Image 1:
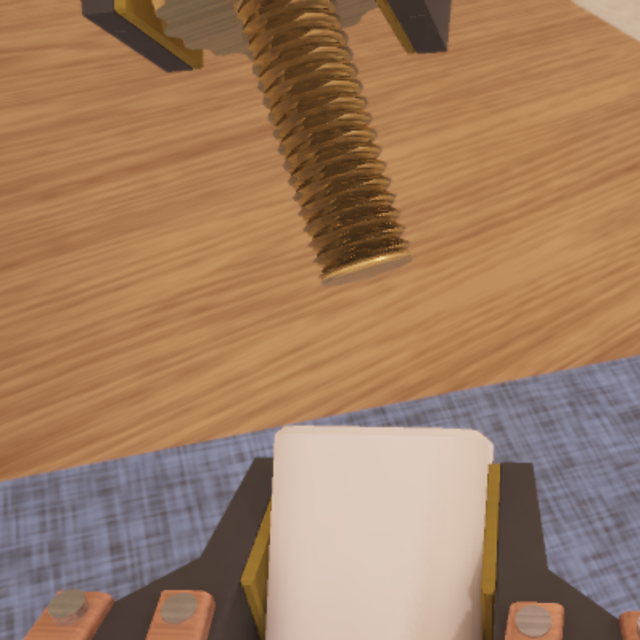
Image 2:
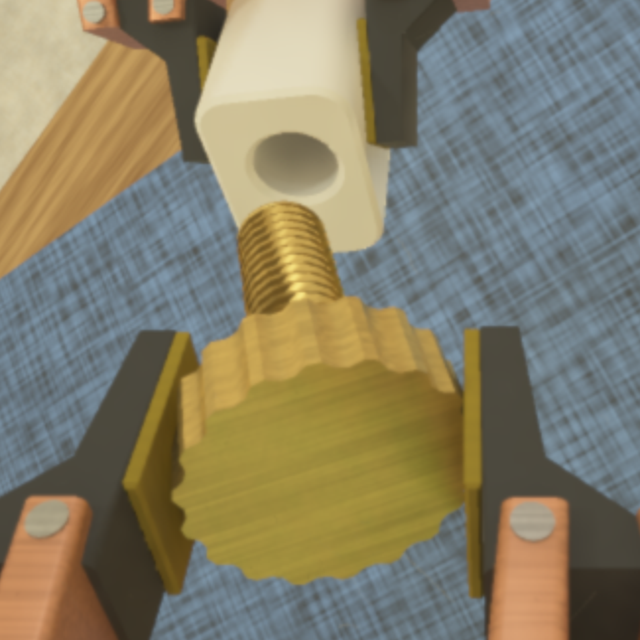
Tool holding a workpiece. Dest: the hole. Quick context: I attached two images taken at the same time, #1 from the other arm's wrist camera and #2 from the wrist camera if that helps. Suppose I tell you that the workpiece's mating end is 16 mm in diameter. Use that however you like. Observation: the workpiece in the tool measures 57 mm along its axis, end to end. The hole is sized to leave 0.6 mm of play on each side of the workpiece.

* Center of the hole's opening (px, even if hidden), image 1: (386, 432)
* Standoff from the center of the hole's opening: 25 mm
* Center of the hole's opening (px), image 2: (294, 170)
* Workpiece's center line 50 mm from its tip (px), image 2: (324, 441)
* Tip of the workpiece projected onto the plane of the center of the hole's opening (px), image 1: (363, 430)
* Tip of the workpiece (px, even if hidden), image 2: (281, 237)
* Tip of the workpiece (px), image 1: (368, 272)
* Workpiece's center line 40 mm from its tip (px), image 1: (291, 25)
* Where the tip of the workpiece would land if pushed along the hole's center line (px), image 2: (299, 143)
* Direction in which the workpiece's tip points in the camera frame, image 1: [0.29, 0.95, 0.06]
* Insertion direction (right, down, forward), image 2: [0.04, -0.72, 0.70]
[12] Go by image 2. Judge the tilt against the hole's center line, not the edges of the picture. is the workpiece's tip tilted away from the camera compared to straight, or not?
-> yes
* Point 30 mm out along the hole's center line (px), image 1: (392, 253)
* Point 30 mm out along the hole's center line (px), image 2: (272, 284)
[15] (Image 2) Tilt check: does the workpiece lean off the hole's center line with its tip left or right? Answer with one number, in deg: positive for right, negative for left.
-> -12
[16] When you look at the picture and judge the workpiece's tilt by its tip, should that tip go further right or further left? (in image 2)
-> The tip should go further right.
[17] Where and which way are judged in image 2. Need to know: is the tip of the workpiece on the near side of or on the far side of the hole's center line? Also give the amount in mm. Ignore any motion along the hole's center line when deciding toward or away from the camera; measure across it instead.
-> Near side, 7 mm
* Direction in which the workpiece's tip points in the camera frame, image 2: [-0.23, -0.52, 0.82]
